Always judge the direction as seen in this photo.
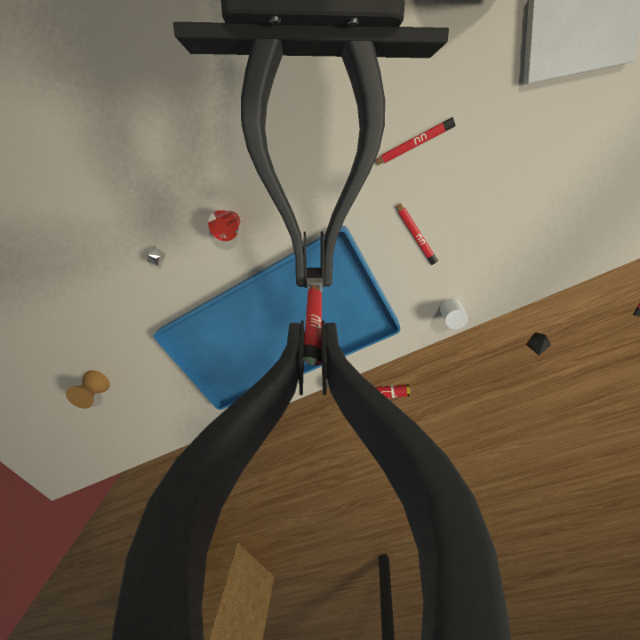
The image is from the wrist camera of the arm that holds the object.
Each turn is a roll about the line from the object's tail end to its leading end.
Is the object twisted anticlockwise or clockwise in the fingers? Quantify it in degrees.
20° clockwise

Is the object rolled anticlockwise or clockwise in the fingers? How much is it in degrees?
20° clockwise
